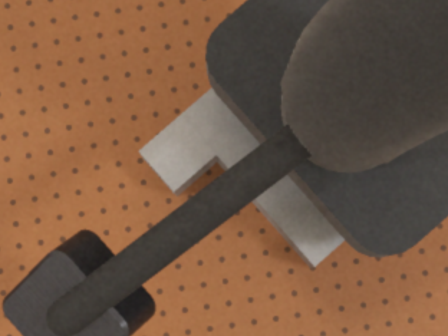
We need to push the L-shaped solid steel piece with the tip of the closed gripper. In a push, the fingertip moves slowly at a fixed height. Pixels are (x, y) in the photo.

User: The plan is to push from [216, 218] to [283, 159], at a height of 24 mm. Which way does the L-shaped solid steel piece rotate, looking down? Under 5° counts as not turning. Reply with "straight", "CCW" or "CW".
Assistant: CCW
